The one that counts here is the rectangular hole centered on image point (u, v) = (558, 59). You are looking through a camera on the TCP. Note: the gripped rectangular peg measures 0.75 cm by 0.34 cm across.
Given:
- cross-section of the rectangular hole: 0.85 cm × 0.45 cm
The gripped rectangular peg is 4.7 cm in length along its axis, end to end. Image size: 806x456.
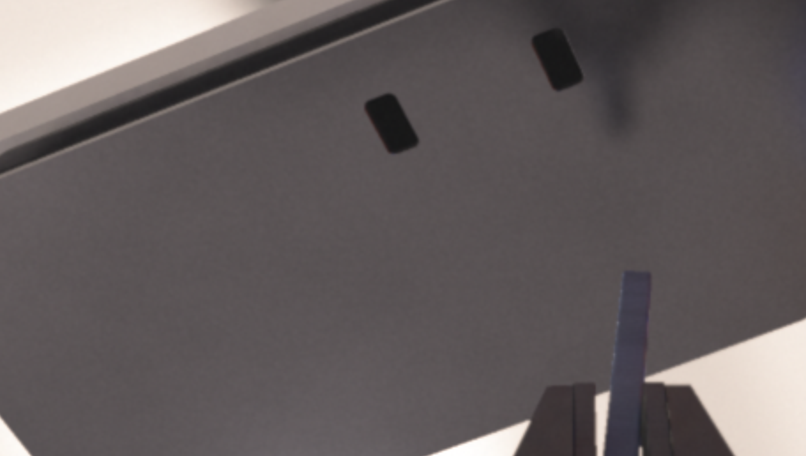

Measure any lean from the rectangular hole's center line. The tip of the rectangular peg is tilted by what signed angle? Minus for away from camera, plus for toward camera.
+3°
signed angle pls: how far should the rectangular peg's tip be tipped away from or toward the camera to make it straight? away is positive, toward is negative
+3°
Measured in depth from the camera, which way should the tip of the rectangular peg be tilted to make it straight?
Away from the camera
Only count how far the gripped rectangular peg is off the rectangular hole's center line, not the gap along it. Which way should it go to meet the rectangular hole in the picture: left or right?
Left
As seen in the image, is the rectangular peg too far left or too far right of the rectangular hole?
Too far right
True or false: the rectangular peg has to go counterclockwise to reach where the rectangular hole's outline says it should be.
True.
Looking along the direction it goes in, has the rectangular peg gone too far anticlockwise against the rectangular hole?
No
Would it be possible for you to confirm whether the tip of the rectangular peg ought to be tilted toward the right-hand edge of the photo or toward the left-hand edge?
It ought to be tilted toward the left-hand edge.
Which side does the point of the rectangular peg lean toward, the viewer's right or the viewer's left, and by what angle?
The viewer's right, 6°
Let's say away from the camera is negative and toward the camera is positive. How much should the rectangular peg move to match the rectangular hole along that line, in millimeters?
+20.4 mm
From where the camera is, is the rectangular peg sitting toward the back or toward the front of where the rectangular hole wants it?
back
